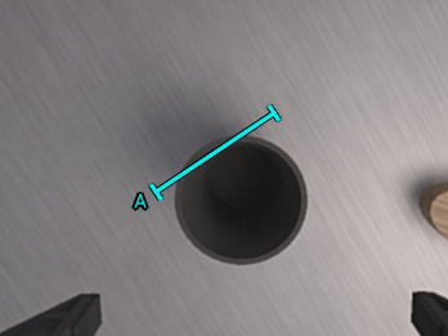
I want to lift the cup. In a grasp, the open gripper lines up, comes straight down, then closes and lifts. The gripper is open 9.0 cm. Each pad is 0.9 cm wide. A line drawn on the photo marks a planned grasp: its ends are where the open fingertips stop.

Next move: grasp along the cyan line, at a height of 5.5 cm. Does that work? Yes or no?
No
